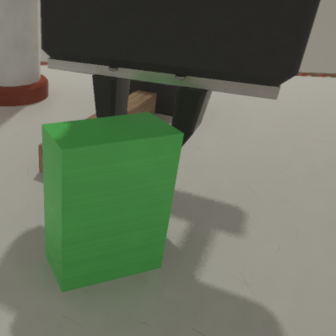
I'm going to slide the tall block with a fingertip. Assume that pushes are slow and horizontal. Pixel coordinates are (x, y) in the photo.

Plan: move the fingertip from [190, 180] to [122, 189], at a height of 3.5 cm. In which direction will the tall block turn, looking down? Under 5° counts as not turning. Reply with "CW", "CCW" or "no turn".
CCW
